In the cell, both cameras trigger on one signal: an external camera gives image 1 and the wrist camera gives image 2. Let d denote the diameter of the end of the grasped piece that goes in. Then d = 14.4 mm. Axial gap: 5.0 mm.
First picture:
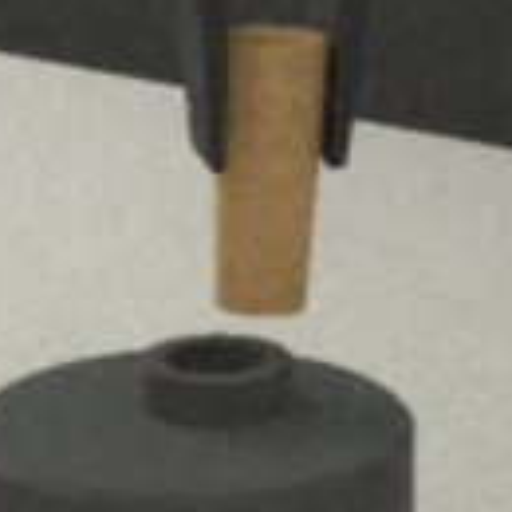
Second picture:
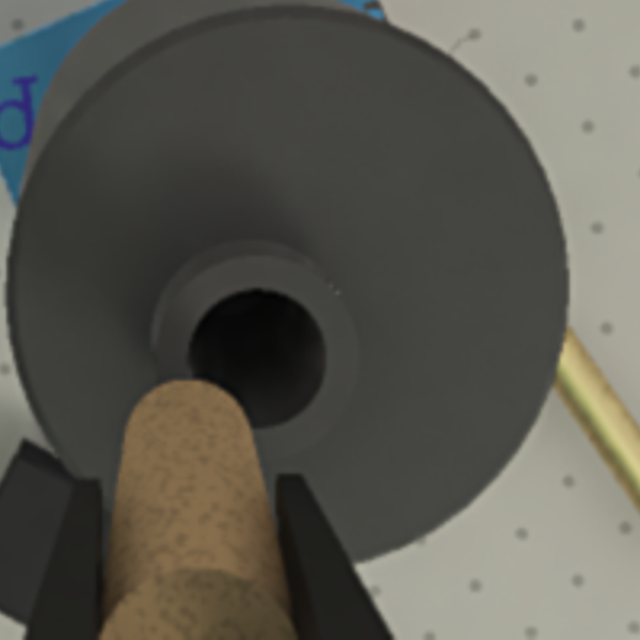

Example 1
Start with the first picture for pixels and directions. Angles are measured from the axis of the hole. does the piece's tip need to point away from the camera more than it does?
yes
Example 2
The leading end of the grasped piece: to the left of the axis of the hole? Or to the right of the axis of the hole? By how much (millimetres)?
Right, 6 mm
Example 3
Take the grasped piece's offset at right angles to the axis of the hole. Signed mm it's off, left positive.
-6 mm
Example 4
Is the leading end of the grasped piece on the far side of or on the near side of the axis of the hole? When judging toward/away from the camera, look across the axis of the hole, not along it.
Far side
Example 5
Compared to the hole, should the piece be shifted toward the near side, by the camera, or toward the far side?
Toward the near side, 8 mm.
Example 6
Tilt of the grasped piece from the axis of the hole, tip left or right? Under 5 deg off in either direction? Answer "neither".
neither
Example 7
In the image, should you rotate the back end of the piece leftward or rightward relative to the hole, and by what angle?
Leftward, 3°
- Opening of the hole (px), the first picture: (215, 357)
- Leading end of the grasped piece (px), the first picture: (260, 305)
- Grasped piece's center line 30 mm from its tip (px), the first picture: (269, 92)
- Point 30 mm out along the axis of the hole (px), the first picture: (213, 145)
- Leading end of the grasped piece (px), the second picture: (188, 442)
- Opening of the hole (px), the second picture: (257, 358)
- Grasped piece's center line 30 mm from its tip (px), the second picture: (196, 611)
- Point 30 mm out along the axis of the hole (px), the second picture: (303, 483)
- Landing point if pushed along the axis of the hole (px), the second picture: (184, 423)
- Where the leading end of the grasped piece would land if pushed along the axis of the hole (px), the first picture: (260, 339)
